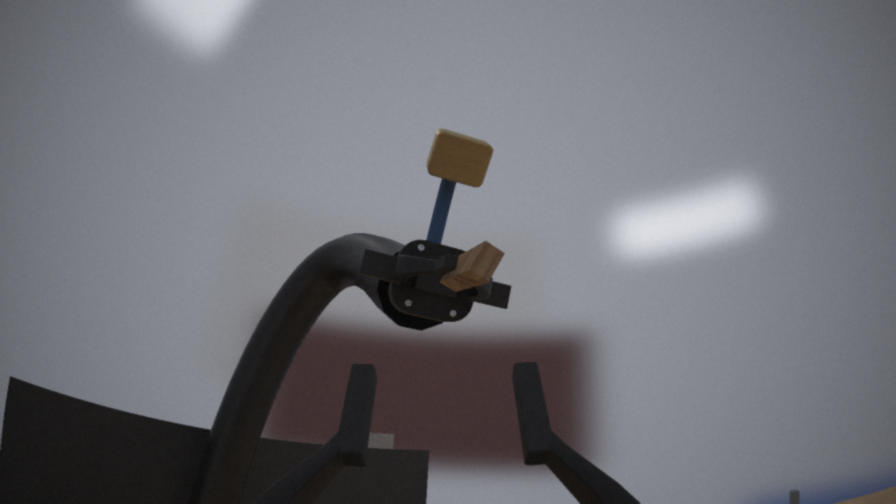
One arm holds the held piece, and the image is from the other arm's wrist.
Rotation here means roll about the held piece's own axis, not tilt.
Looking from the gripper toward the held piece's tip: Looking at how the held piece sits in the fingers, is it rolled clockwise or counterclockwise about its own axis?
counterclockwise
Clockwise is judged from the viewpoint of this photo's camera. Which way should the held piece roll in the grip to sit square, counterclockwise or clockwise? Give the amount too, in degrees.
counterclockwise, 19 deg
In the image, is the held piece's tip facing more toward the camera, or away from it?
toward
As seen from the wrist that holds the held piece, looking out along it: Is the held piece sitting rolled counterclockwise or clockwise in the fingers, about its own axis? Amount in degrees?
counterclockwise, 19 deg
